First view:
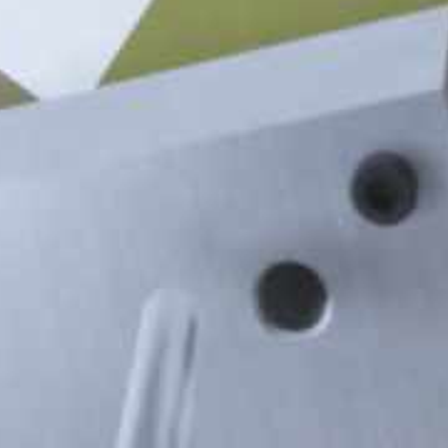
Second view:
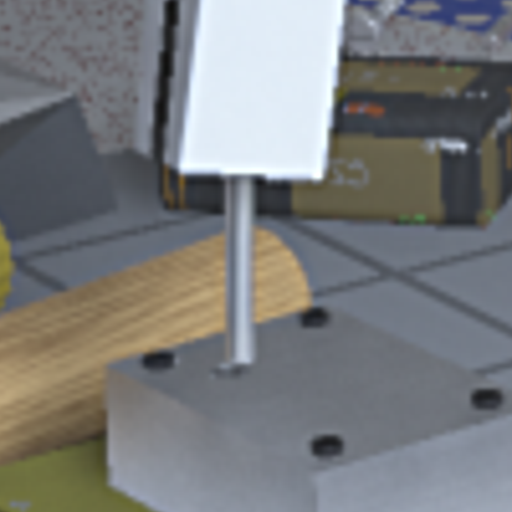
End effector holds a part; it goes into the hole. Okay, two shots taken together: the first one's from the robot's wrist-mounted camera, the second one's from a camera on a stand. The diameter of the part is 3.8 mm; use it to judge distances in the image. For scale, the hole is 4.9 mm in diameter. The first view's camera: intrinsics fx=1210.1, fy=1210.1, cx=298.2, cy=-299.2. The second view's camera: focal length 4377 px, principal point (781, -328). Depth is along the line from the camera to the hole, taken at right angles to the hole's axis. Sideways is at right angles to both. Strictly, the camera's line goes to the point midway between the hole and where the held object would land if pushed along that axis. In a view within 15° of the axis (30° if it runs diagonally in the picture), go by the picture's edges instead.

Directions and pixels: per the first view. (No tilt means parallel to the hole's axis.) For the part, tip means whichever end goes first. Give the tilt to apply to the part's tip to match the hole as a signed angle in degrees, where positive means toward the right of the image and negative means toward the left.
+11°
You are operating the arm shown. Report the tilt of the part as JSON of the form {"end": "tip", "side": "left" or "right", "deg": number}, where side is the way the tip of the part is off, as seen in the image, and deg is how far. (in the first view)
{"end": "tip", "side": "left", "deg": 11}
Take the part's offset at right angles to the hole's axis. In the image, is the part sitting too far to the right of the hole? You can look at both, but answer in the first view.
No
